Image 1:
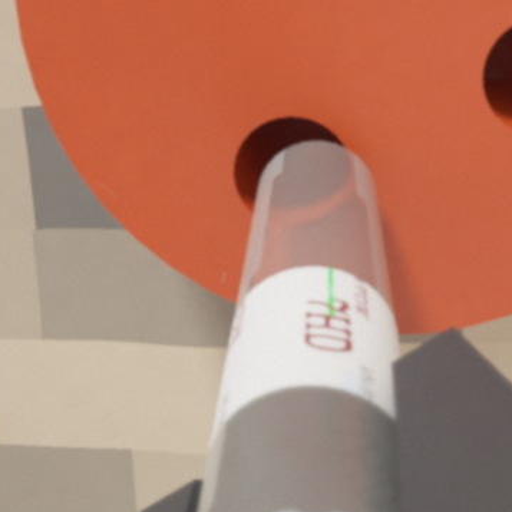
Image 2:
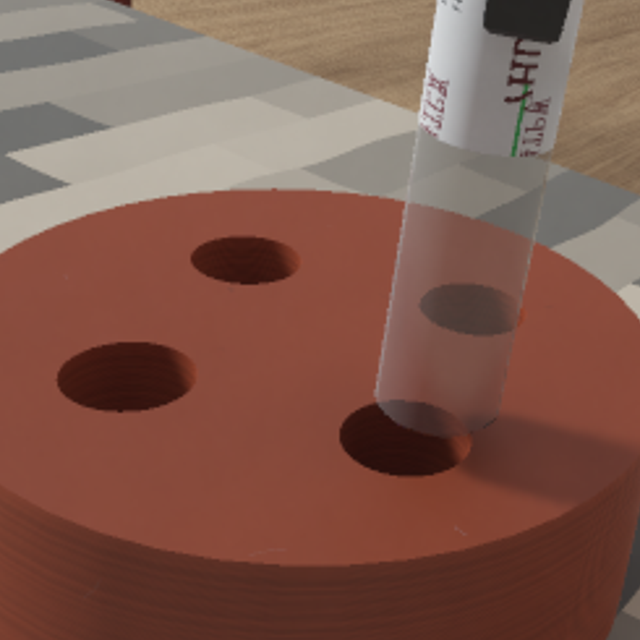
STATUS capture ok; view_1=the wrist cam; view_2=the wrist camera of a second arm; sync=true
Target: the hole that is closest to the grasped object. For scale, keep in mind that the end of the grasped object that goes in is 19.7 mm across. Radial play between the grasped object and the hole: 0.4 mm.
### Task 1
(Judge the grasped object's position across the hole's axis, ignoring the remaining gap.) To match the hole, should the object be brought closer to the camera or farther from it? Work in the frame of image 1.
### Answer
Closer

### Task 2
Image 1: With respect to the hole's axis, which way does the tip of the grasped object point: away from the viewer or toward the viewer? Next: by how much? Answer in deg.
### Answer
1.4° toward

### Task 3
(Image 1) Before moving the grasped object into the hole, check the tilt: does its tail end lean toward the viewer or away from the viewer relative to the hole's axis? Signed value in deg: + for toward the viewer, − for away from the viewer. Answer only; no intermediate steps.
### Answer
-1.4
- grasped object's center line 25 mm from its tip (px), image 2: (462, 263)
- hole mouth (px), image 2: (406, 436)

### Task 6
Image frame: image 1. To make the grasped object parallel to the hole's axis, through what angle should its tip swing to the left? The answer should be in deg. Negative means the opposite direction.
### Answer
-1.2

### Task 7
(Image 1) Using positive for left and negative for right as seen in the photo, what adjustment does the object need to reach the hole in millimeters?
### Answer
+4.6 mm

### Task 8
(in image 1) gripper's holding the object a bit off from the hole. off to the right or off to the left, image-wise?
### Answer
to the right
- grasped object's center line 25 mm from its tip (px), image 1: (315, 261)
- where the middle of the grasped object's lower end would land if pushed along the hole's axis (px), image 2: (433, 430)
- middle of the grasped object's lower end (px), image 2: (437, 403)
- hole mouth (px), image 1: (292, 173)
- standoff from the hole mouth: 4.9 mm
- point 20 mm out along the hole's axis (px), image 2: (421, 325)
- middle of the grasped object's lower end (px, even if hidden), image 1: (316, 194)
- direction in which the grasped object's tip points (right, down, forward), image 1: [0.04, -0.30, 0.95]
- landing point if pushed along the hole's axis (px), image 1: (317, 184)
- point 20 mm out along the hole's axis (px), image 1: (285, 216)

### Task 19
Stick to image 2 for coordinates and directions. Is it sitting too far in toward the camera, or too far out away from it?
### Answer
Too far out away from it

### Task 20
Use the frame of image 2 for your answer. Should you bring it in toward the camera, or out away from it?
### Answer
In toward the camera

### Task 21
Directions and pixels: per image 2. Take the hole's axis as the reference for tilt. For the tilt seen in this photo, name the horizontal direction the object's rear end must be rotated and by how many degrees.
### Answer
Left, 1.9°

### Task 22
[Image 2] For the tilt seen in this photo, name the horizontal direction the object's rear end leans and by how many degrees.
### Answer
Right, 1.9°
